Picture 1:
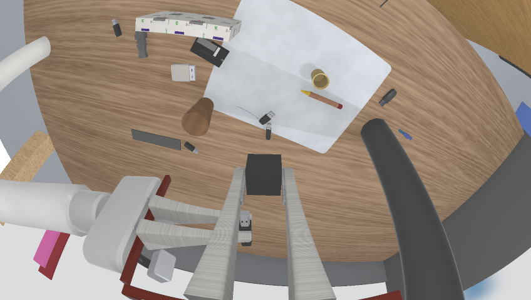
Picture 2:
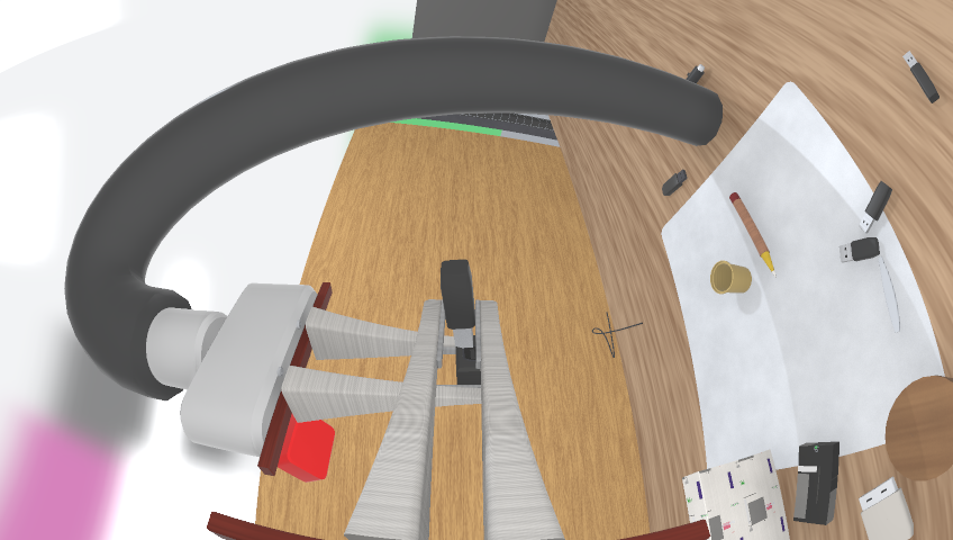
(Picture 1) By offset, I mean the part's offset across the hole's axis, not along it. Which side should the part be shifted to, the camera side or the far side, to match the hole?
The far side, 3.1 mm.

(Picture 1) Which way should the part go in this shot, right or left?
It should go right.

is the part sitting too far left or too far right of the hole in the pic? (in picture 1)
too far left

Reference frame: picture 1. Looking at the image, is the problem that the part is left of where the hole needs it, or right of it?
It's left of it.

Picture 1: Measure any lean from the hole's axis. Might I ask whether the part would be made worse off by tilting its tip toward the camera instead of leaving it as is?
No
